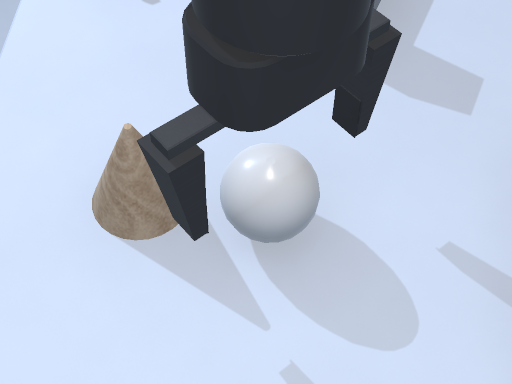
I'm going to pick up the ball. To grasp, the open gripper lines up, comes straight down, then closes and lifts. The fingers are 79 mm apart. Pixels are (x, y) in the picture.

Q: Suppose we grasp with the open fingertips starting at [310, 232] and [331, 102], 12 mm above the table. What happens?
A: A finger hits the ball on the way in.
